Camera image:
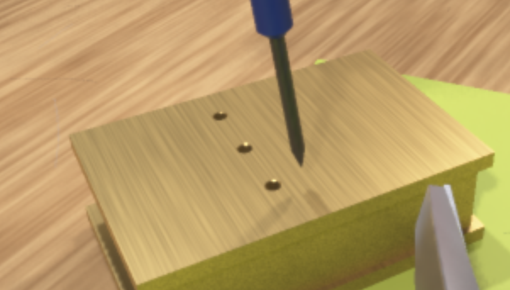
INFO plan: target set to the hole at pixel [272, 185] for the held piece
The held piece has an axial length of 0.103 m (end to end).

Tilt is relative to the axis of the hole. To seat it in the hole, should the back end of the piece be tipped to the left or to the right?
right
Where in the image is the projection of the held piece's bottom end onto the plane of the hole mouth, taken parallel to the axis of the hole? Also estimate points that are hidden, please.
(301, 184)
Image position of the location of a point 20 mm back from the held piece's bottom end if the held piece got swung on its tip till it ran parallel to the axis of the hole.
(299, 102)
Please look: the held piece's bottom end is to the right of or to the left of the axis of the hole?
right
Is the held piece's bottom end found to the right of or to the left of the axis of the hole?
right
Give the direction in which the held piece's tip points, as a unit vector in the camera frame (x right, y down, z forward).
[0.14, 0.84, 0.52]
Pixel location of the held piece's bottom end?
(301, 166)
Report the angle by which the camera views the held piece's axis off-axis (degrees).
53°
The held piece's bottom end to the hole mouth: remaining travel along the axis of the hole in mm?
6 mm
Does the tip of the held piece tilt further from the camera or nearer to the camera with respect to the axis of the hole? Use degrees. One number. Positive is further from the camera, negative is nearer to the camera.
-1
